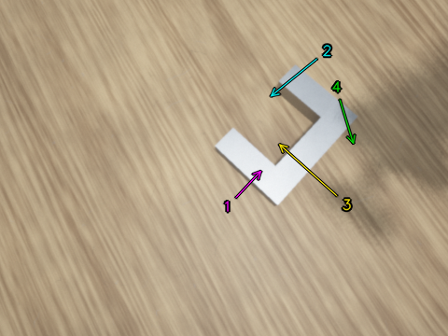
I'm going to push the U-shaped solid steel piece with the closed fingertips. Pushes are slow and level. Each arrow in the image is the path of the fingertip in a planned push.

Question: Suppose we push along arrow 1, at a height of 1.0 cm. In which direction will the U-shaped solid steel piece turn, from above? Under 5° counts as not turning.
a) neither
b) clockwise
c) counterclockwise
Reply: a
